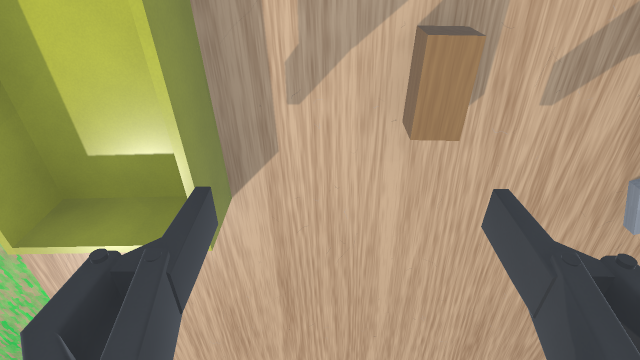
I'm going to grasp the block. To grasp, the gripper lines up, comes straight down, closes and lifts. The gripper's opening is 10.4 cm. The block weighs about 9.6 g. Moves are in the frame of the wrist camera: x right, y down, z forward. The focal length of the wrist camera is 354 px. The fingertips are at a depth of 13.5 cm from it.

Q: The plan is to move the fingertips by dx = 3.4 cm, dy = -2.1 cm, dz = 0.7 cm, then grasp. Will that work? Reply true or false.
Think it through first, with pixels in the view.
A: Open fingertips: (304, 152) and (564, 153)
Their height above the table: 2.7 cm
Way in: clear.
Between the pads: nothing. They close 0.9 cm short of it.
Answer: false
